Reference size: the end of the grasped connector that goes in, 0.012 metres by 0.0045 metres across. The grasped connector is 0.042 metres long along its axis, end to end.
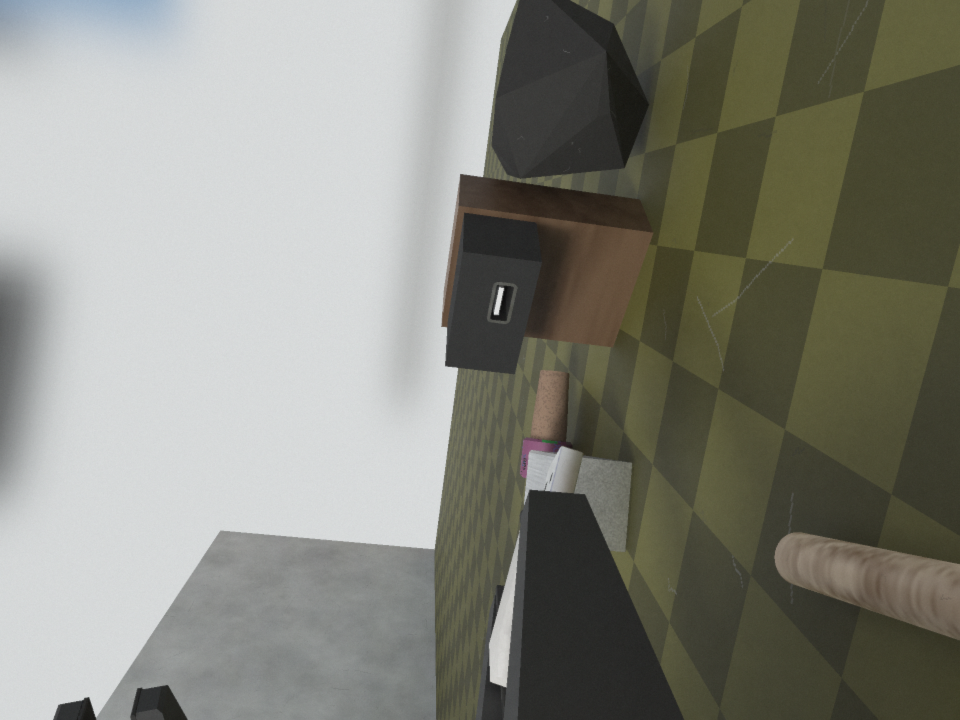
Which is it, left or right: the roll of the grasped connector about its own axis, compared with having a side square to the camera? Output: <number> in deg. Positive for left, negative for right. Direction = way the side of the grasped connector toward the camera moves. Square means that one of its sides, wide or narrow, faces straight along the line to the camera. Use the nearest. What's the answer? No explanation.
-7

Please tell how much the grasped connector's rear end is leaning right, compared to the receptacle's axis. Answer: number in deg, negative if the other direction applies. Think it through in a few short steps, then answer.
Tip at x=565, y=459
10 mm back along its center line: x=554, y=506
If it were straight, that would be at x=571, y=499
The difference has a component of 16.9 px left
At about 5.29 px/mm, that's 16.9 / 5.29 = 3.2 mm
Its rear end leans asin(3.2 / 10) = 19° that way, so its tip points right
Answer: -19

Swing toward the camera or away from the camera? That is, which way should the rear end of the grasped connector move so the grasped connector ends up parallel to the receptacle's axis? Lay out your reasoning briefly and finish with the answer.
If it were straight, the grasped connector would be seen about 48° from end-on
It's seen about 66° from end-on
Its rear end leans 66 - 48 = 18° away from the camera, so its tip points toward the camera
Answer: toward

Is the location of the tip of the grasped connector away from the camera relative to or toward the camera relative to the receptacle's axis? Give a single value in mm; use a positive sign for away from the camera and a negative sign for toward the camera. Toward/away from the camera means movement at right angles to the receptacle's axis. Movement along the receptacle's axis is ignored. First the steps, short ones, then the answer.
Tip at x=565, y=459, receptacle at x=501, y=303
Gap along the axis ≈ 72.5 mm
Pushed straight in, it lands at x=540, y=266
Its miss has a component of 32.8 px toward the camera
Scale that way ≈ 2.92 px/mm
Offset = 32.8 / 2.92 = 11.2 mm
Answer: -11.2
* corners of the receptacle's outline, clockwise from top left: x=496, y=284, x=514, y=286, x=506, y=321, x=489, y=319
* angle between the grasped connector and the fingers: 26 degrees
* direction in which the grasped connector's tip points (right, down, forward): [0.28, -0.82, 0.50]
